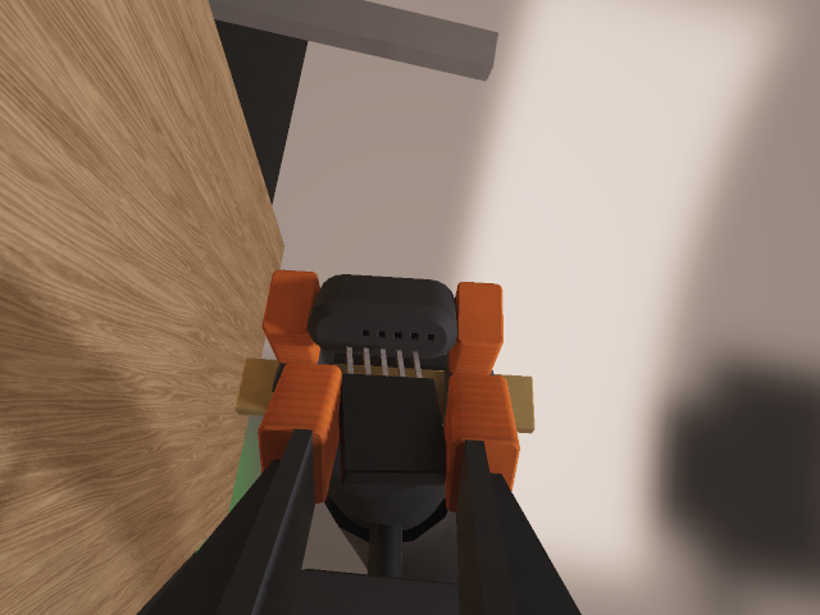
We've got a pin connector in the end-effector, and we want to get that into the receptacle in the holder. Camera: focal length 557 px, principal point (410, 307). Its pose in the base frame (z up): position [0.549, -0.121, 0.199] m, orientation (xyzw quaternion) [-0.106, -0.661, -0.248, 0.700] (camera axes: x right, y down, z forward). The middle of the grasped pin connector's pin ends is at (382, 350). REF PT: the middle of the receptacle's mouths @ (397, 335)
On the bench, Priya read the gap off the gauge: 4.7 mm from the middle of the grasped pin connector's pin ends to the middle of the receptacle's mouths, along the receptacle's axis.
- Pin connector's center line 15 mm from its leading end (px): (389, 411)
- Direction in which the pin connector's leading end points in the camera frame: [-0.12, -0.70, 0.70]
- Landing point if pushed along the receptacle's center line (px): (384, 339)
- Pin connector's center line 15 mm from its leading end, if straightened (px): (375, 394)
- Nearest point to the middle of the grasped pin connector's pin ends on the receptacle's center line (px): (396, 347)

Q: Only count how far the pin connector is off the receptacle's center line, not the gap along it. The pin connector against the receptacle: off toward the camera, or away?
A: away

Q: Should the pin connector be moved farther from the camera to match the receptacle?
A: No

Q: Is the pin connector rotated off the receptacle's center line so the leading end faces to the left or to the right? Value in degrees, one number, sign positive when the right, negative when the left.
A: -11

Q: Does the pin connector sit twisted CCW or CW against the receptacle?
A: It sits twisted 10° CW.

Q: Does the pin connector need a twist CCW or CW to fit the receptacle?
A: It needs a 10° twist CCW.

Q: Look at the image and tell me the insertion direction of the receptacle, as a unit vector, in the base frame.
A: [-1.00, 0.02, 0.04]

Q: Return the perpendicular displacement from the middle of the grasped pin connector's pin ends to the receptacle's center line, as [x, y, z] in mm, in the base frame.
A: [0.1, -1.6, 2.7]

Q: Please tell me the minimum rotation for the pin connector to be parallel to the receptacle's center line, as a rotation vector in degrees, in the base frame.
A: [0, 12, -15]

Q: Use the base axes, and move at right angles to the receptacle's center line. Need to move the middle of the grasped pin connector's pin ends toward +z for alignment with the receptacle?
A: Yes

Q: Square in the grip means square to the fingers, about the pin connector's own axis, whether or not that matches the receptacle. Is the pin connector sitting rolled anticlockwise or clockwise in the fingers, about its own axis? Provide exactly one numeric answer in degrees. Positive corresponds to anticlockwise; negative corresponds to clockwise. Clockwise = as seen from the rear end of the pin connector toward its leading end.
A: -12

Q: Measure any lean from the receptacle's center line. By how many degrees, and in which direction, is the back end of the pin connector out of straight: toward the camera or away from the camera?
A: 16°, away from the camera

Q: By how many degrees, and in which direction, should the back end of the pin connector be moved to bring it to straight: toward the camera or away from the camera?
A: 16°, toward the camera
